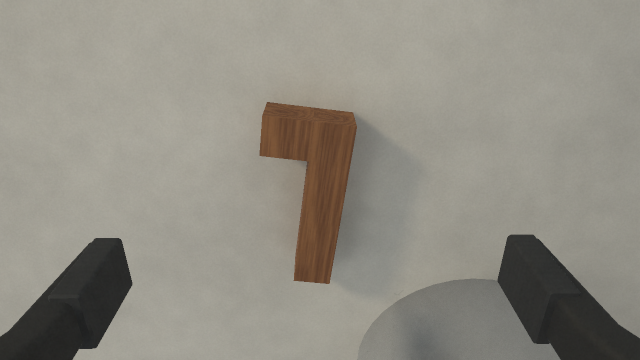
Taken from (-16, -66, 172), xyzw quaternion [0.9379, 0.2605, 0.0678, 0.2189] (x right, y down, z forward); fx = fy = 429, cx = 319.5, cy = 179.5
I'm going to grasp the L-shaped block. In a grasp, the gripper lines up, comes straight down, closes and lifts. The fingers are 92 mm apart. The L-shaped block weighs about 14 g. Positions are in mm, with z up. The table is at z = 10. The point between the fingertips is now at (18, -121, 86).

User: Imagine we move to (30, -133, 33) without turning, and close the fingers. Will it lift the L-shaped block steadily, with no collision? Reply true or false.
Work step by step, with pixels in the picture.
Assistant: Open fingertips: (204, 210) and (449, 208)
Their height above the table: 23 mm
Way in: clear.
Between the pads: nothing. They close 6 mm short of it.
Answer: false

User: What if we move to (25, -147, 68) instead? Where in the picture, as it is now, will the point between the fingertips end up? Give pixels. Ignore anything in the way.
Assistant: (291, 291)

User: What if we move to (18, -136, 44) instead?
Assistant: (294, 214)
